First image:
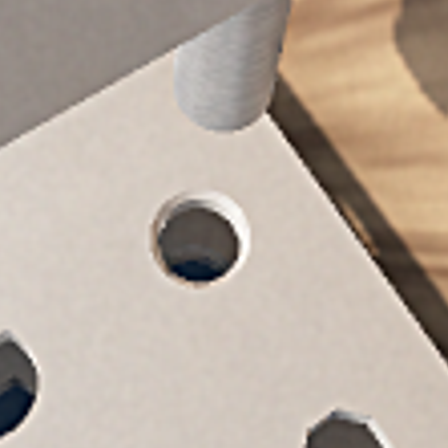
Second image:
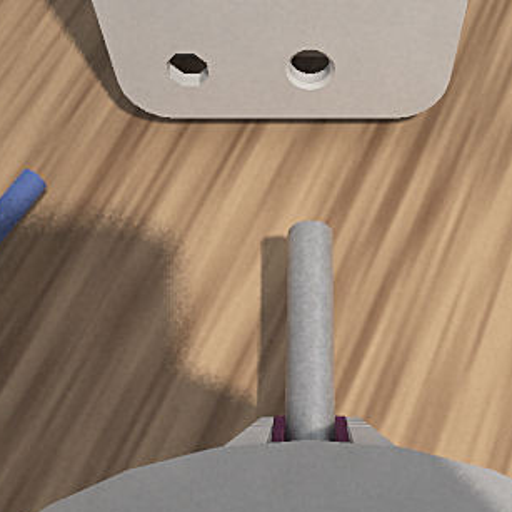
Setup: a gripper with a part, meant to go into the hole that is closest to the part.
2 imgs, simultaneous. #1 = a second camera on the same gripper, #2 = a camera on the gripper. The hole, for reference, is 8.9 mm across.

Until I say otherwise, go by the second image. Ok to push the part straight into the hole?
Yes. It's lined up and straight, so slide it straight in.

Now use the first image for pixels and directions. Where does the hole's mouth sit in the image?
(200,237)

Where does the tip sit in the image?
(223,83)

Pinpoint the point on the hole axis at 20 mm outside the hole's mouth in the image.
(210,171)

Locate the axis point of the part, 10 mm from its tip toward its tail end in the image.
(230,34)

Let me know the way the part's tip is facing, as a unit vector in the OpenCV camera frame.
[-0.07, 0.54, 0.84]

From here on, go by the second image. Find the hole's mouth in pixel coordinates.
(310,70)

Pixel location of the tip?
(310,234)

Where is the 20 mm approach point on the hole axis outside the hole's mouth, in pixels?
(310,144)

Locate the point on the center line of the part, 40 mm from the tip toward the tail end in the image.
(310,431)

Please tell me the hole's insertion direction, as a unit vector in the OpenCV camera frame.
[0.00, -0.93, 0.37]

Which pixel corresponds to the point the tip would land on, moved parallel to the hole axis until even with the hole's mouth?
(310,70)

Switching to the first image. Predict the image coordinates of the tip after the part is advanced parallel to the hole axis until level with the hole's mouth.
(200,238)

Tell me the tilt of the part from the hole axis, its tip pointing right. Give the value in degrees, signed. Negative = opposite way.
0

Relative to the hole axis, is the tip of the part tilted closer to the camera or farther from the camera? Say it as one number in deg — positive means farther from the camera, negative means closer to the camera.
0

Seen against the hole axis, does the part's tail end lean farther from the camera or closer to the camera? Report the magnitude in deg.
0°
